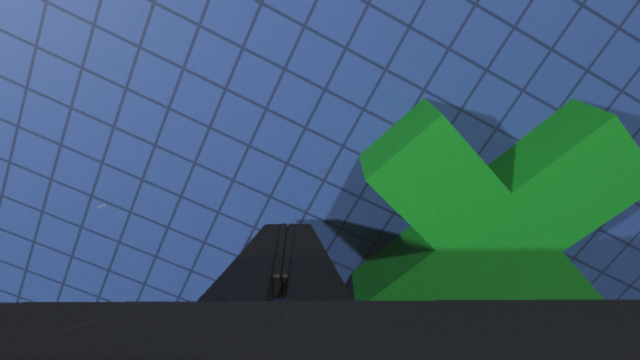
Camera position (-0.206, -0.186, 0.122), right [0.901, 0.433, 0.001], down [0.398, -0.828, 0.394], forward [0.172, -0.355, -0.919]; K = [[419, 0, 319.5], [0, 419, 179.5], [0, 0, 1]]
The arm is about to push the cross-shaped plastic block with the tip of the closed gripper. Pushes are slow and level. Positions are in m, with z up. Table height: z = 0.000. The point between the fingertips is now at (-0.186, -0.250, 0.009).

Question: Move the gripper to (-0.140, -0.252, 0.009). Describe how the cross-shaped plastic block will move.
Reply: It slides, and turns counterclockwise by about 25° (seen from above).
